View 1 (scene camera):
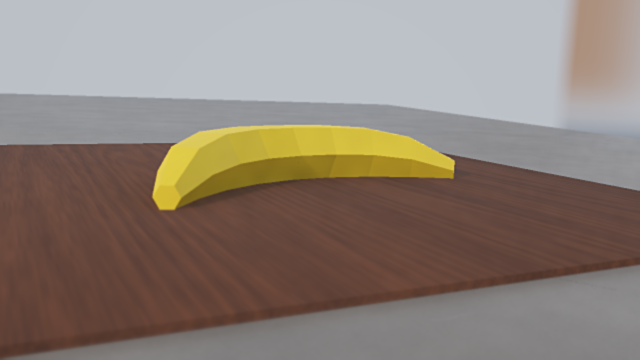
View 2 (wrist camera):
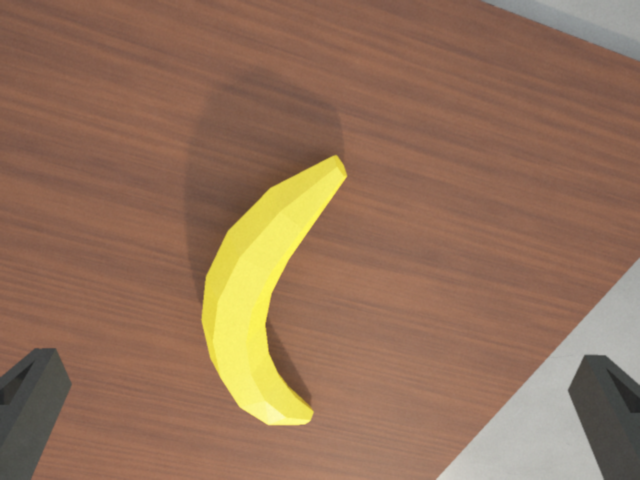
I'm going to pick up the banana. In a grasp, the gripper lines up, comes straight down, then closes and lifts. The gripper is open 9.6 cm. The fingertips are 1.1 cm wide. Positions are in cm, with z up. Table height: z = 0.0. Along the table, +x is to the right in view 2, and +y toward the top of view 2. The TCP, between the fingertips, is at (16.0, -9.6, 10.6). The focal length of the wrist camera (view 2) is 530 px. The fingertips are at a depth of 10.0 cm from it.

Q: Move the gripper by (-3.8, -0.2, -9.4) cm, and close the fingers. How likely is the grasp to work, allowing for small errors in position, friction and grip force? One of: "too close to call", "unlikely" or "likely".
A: unlikely
